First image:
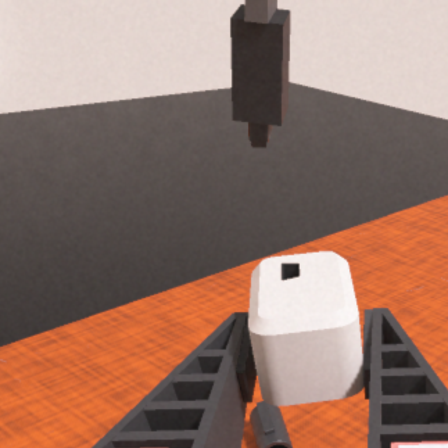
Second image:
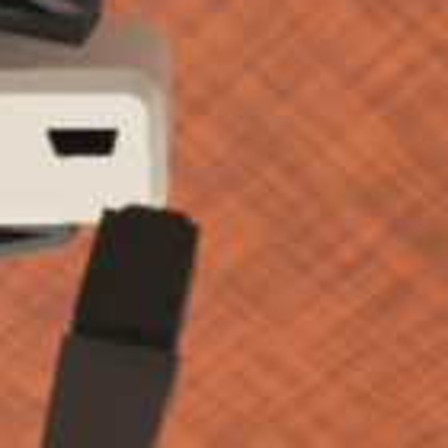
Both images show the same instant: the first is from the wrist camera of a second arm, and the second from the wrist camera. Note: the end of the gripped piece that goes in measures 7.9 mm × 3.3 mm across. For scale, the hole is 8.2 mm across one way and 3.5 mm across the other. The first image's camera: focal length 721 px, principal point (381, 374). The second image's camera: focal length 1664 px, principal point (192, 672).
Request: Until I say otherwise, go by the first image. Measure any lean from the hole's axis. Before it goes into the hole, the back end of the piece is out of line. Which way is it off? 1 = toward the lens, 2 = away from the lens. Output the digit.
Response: 1
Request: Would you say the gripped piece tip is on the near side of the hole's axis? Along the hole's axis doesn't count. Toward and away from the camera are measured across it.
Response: No
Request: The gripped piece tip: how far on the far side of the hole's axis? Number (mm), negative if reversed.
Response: 9
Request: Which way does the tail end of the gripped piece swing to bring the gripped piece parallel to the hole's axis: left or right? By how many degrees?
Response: 9 degrees left
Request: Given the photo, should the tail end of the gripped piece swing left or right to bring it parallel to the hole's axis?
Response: Left
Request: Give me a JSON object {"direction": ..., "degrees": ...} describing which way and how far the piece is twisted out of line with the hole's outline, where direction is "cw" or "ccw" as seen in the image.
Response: {"direction": "cw", "degrees": 8}
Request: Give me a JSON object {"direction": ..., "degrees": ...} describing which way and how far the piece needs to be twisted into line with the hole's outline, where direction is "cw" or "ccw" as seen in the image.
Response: {"direction": "ccw", "degrees": 8}
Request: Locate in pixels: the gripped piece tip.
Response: (261, 142)
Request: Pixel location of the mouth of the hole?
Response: (290, 270)
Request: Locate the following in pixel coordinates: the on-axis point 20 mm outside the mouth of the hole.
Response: (274, 162)
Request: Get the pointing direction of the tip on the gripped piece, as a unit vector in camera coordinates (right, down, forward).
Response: [-0.11, 0.78, 0.62]
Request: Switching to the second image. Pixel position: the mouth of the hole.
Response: (83, 142)
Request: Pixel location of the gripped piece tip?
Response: (157, 217)
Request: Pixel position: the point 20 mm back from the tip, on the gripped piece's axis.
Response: (122, 349)
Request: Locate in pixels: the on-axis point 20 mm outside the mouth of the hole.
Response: (68, 231)
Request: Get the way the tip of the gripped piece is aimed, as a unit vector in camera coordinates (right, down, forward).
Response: [0.15, -0.79, 0.60]
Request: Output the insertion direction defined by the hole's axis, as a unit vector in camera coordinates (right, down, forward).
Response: [0.03, -0.69, 0.72]
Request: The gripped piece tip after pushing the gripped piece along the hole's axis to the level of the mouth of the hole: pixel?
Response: (165, 122)
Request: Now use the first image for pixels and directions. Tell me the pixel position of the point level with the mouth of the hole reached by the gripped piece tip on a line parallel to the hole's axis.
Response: (278, 252)
